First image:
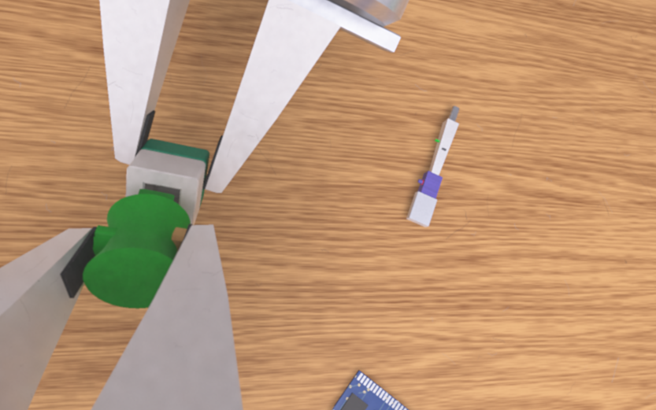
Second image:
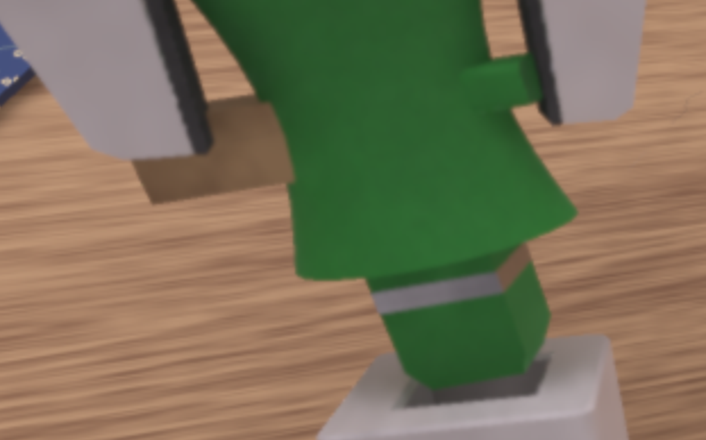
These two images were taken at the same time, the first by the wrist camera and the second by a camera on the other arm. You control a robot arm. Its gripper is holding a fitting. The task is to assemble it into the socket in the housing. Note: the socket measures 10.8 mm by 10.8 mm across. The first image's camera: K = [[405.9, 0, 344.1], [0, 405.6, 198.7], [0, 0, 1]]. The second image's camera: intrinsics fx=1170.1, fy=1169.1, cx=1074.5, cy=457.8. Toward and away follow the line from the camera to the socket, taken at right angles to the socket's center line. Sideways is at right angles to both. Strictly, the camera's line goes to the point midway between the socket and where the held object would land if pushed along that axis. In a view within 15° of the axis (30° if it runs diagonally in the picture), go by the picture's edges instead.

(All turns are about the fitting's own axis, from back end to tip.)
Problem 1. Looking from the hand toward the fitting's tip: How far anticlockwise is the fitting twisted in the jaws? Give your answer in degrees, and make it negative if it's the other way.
-20
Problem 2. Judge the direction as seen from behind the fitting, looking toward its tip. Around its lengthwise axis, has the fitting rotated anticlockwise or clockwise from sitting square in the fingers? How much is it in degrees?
Clockwise, 20°
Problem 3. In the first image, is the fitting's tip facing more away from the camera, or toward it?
Away
